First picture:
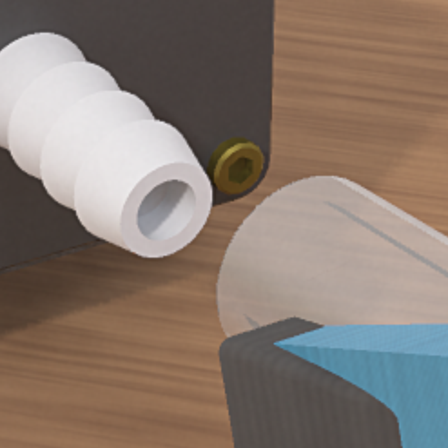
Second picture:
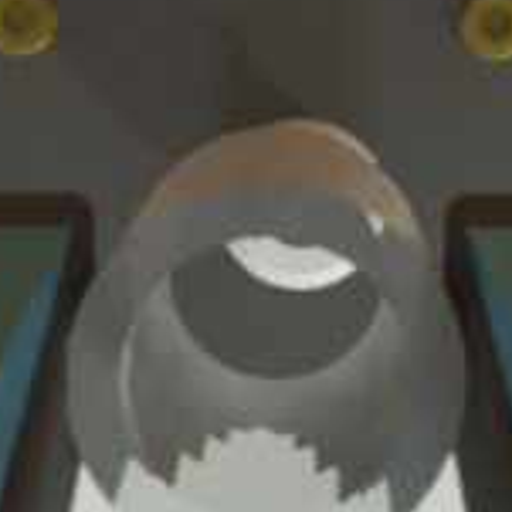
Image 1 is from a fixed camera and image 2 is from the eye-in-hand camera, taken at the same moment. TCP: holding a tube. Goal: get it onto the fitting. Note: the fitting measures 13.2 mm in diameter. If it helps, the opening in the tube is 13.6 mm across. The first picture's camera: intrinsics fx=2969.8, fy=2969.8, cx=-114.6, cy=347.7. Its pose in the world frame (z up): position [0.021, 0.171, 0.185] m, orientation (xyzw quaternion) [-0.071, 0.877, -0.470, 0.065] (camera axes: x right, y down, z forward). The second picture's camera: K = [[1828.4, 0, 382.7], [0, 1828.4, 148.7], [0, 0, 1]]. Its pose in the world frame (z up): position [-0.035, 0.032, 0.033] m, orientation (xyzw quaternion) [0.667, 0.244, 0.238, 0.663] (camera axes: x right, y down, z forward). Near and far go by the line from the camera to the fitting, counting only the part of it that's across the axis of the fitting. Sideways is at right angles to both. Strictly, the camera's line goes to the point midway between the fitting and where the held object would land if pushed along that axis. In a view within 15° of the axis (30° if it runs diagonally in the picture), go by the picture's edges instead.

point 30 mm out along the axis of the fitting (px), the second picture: (312, 217)
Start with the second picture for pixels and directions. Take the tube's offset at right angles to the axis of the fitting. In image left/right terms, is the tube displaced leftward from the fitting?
Yes
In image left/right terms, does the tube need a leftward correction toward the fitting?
No
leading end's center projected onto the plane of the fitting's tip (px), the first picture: (184, 171)
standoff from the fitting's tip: 21.1 mm
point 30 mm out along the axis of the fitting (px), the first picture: (335, 359)
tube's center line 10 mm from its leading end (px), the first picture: (364, 311)
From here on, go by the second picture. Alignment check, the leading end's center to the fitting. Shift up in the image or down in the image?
up
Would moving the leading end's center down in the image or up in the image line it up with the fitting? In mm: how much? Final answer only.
3.8 mm up
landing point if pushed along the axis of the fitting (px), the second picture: (275, 256)
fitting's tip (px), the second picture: (302, 205)
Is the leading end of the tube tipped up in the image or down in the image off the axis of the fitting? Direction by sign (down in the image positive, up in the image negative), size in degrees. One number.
-6
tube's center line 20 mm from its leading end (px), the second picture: (270, 337)
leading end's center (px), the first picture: (302, 271)
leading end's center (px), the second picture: (276, 273)
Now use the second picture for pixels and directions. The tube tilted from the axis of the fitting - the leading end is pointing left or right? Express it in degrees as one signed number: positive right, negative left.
1
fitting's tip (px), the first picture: (166, 210)
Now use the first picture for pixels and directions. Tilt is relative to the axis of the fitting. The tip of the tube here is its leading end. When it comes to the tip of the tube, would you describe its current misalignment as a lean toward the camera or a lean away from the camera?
Away
